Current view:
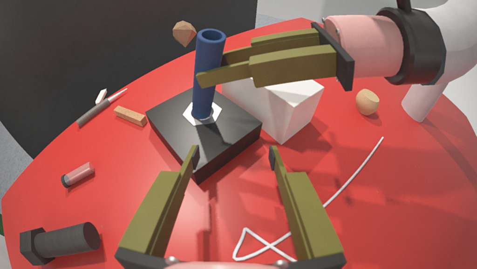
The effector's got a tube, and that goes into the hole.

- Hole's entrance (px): (202, 111)
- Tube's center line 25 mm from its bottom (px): (203, 97)
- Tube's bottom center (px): (201, 111)

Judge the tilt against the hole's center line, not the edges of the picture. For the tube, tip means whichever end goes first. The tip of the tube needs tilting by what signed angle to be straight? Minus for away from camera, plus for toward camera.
+14°

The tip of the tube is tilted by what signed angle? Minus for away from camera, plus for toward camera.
-14°
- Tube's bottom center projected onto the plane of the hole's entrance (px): (201, 113)

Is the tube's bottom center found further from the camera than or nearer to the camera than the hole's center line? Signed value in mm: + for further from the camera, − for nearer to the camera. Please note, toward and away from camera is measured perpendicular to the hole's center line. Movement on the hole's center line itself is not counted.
-2.5
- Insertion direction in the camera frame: [-0.05, 0.65, 0.75]
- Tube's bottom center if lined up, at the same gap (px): (202, 109)
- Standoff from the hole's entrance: 3.2 mm
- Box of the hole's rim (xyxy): [191, 104, 213, 119]
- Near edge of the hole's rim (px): (203, 119)
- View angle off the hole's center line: 49°
